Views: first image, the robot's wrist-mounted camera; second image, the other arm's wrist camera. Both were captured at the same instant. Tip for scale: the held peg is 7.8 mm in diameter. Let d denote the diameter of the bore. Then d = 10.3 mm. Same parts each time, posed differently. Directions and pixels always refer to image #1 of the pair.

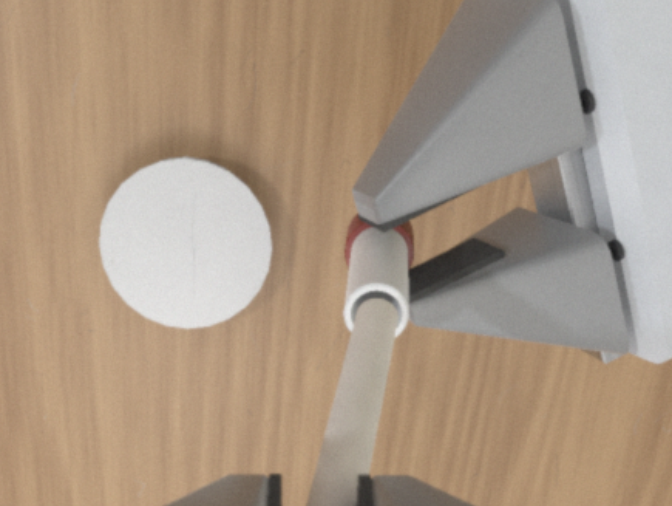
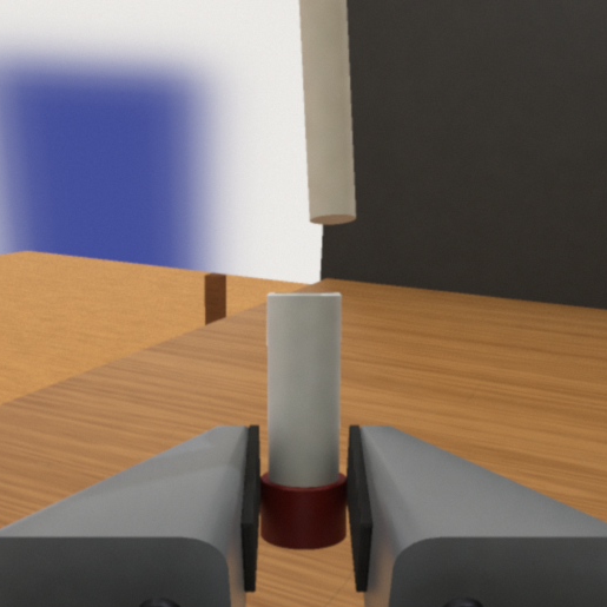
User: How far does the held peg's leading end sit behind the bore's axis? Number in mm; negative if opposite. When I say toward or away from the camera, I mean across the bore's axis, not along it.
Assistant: -5
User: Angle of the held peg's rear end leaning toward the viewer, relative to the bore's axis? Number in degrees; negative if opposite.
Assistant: -5
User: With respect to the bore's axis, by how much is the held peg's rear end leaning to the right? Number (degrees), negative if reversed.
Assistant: -5

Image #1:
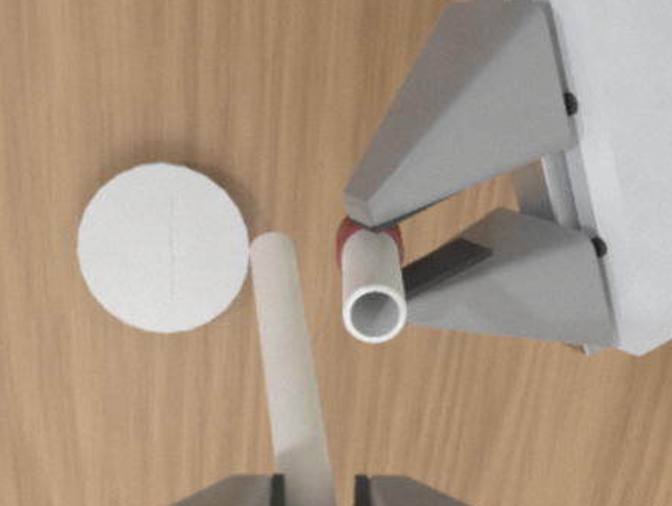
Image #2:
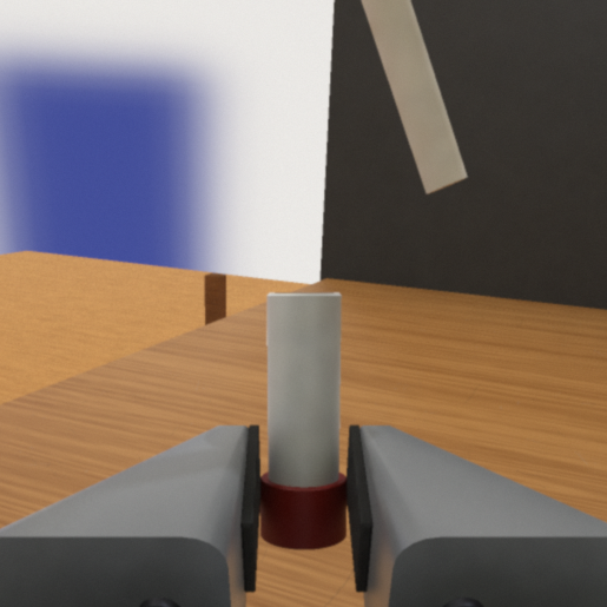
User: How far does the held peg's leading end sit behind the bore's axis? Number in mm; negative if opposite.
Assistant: -21
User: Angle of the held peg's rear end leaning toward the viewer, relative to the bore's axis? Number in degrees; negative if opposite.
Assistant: -20
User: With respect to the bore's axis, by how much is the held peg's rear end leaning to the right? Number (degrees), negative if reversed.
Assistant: 9

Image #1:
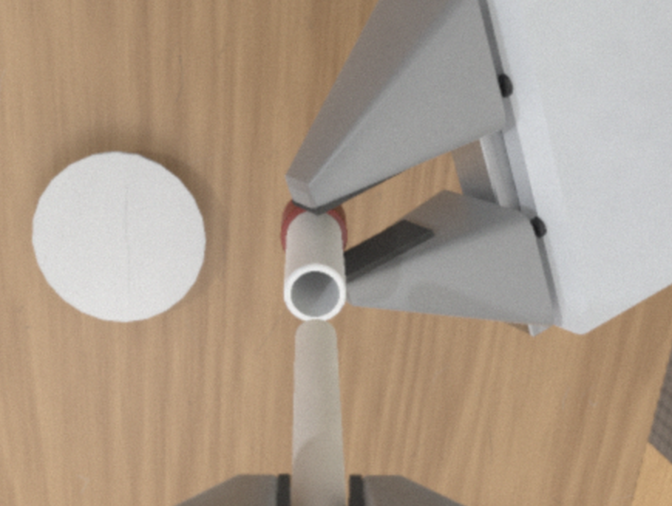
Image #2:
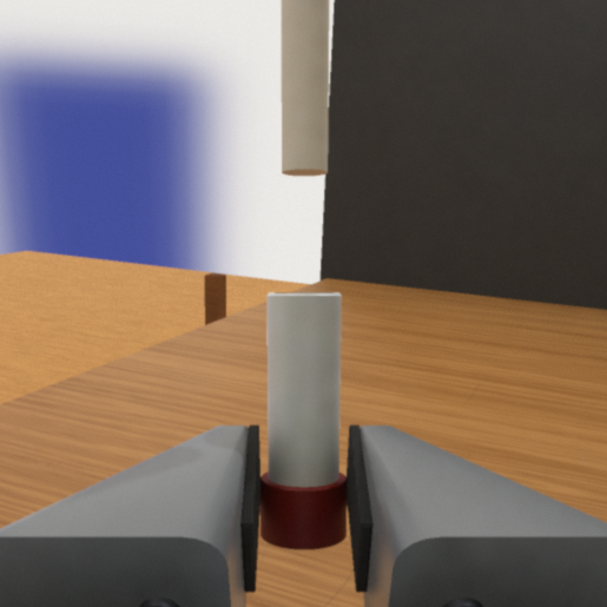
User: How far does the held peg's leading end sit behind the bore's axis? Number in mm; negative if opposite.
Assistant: 0
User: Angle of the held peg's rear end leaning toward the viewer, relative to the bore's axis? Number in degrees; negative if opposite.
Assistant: 0
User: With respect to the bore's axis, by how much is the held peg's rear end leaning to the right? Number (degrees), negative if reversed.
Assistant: 0

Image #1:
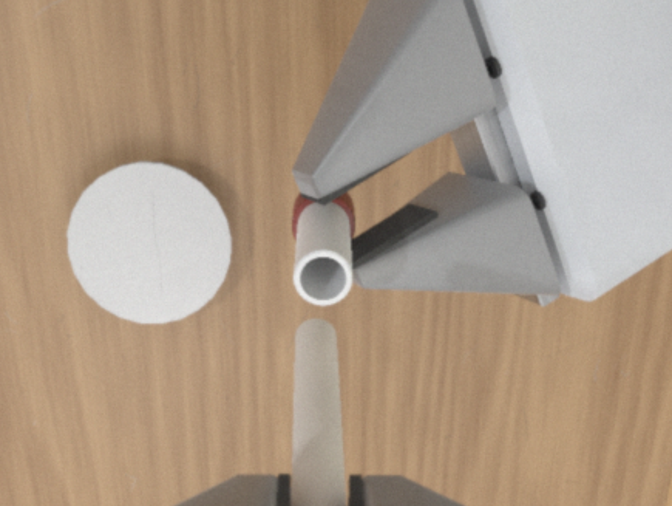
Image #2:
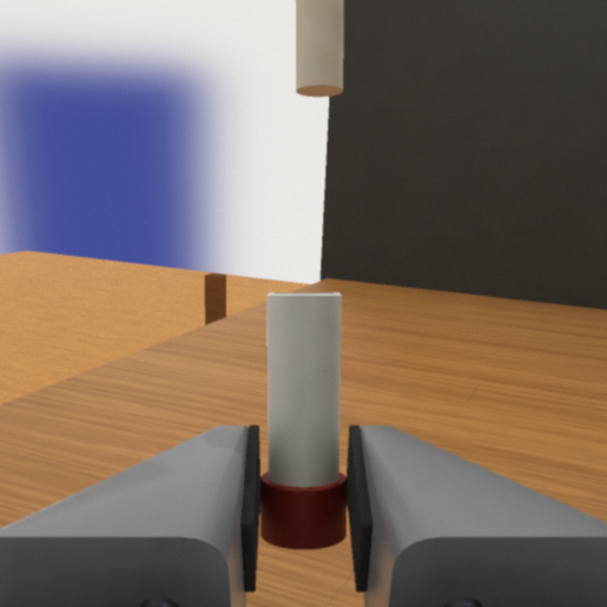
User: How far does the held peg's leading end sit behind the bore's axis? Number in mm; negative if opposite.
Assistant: -2
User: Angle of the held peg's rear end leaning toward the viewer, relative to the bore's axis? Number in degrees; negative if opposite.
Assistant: 0
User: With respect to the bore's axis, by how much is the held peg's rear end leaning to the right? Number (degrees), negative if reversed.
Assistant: 1

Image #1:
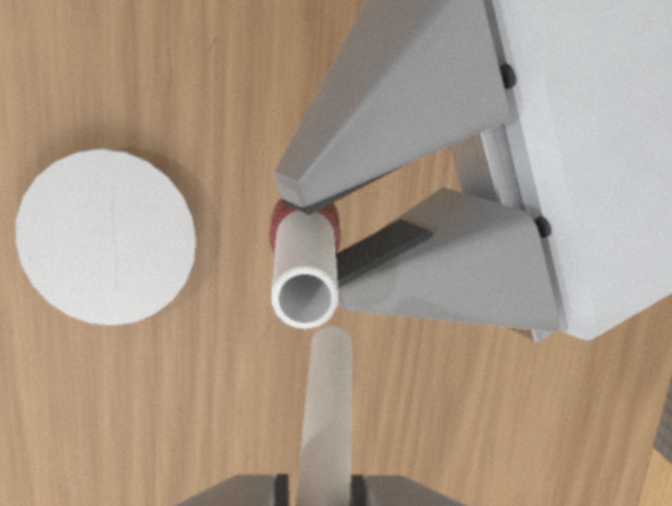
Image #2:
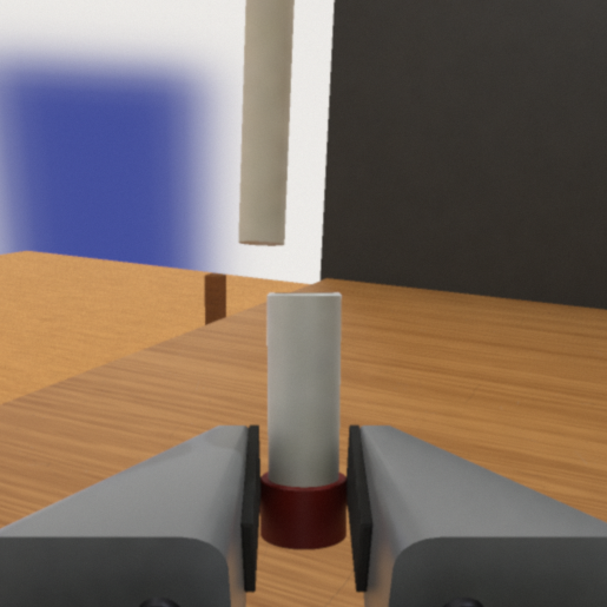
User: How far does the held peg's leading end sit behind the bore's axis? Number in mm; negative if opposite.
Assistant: 6
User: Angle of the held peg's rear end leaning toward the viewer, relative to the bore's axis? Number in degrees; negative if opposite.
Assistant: 2
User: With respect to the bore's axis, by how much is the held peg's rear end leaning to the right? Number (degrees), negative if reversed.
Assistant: -3
